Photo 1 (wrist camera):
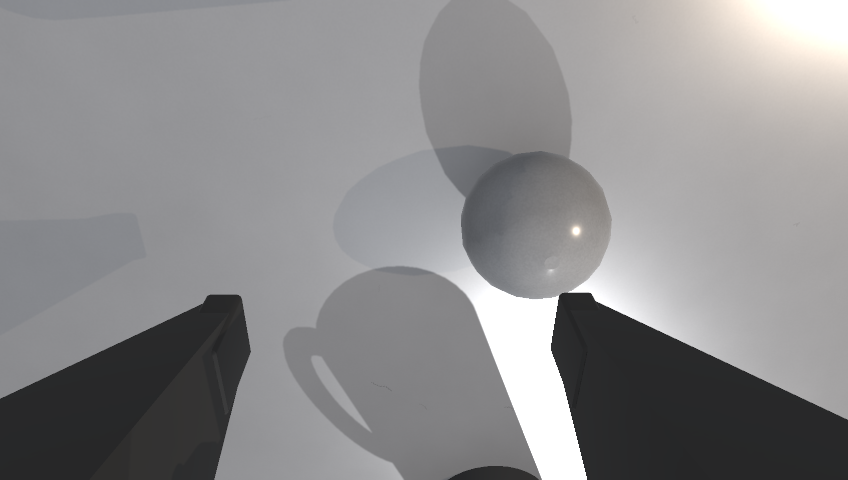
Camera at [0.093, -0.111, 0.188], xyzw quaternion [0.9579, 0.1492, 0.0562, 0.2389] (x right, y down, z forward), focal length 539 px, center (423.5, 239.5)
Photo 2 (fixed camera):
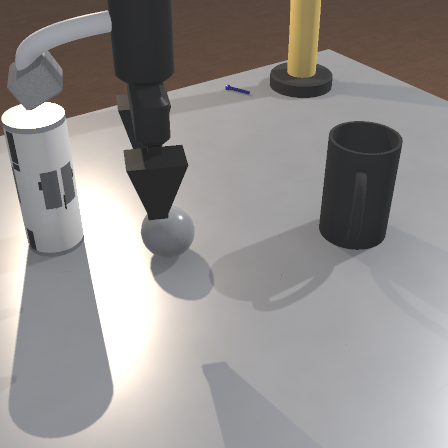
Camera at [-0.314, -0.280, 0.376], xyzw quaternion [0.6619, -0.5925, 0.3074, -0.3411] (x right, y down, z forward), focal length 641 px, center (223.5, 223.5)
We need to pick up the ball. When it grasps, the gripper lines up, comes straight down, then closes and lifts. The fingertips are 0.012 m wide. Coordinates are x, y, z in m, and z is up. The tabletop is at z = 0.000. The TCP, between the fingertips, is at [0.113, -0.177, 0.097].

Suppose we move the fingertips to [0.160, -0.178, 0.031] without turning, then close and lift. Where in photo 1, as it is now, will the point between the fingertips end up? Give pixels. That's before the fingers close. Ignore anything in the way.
[534, 236]

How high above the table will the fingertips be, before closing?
0.031 m

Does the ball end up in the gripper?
Yes
